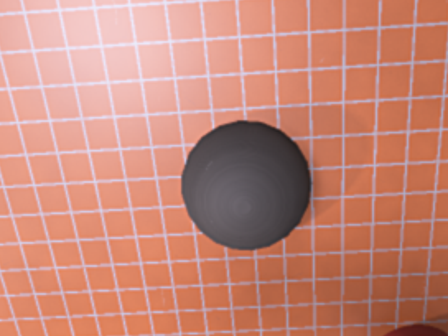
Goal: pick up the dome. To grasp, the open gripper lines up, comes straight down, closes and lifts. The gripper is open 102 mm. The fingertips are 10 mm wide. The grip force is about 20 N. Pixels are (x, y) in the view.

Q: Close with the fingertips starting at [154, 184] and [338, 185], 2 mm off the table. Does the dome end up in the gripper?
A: Yes.
